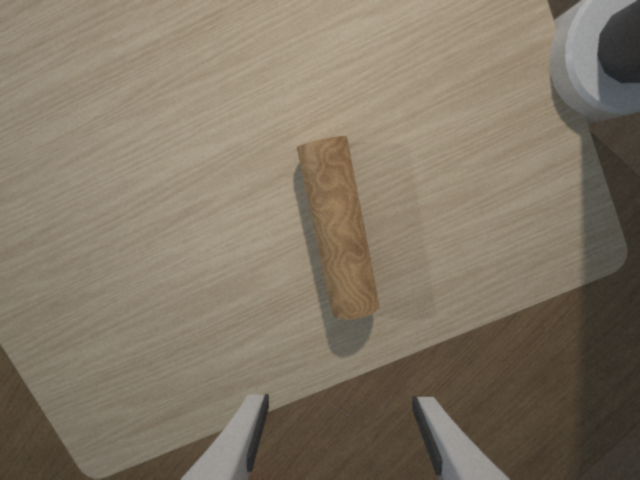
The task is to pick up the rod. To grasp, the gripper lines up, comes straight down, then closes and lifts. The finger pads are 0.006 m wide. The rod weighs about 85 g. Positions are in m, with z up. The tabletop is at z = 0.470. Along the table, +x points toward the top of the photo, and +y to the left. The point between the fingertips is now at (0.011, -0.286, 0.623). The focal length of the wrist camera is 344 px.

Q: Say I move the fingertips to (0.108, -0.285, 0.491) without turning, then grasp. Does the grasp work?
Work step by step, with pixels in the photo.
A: Open fingertips: (295, 165) and (373, 164)
Their height above the table: 0.021 m
Way in: clear.
The fingers overlap it by 0.016 m from their tips.
Width at the pads: 0.037 m
Once gripped, the pads press on it about 15° from head-on.
Weight: about 85 g
Center of mass: (339, 228), 0.048 m horizontally from the middle of where it's gripped
The pads can hold that.
Answer: Yes.

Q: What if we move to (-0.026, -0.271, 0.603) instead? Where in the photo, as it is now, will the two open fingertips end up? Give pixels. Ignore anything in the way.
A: (245, 444) and (365, 446)

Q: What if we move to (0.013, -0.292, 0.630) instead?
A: (281, 405) and (431, 407)

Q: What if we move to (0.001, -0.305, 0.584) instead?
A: (320, 370) and (430, 371)

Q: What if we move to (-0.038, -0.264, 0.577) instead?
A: (246, 428) and (348, 430)
